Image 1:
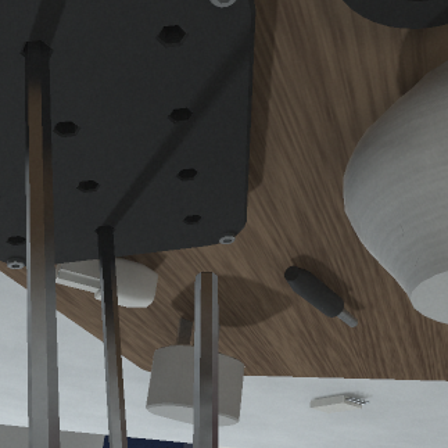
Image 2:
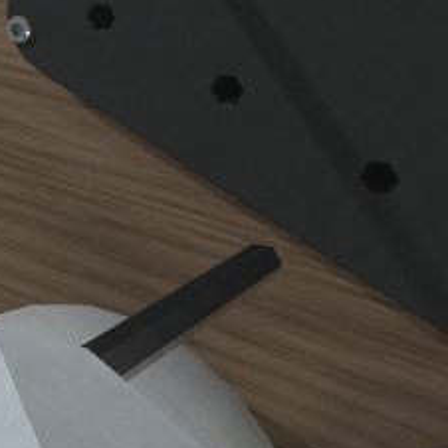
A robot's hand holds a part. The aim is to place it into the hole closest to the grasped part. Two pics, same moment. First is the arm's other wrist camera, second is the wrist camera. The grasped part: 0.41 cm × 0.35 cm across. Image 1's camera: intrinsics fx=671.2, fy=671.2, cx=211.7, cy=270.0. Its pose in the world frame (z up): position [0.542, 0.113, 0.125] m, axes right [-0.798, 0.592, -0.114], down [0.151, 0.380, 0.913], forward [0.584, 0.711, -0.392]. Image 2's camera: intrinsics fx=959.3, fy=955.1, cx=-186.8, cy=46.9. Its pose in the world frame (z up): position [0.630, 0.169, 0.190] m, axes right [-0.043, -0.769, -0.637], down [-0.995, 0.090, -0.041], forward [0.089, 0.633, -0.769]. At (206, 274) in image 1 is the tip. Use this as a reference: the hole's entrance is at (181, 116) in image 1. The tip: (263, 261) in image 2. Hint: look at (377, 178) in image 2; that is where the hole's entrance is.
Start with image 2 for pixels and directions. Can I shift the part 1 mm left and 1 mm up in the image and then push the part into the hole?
No. That move goes the wrong way. Tilt the part's rear end 2 degrees left and 7 degrees down in the image, pivoting on its tip. Twist it 2 degrees counterclockwise, as seen from its rear end. Shift the part 1 mm right and 1 mm up in the image. Then guide it straight in.

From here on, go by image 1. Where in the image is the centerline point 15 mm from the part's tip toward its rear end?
(206, 355)

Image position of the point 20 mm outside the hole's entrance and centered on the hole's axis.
(192, 204)

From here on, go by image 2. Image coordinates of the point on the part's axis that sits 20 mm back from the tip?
(190, 308)

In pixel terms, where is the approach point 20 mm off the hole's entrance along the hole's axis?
(323, 221)

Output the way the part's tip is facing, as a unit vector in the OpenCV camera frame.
[0.68, -0.06, 0.73]

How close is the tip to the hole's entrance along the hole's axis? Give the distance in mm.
34 mm

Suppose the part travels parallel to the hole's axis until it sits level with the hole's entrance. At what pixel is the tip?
(365, 180)

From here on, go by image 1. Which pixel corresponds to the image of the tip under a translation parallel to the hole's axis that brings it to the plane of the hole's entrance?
(186, 118)

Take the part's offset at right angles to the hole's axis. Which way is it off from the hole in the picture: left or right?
Right

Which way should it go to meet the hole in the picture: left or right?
Left
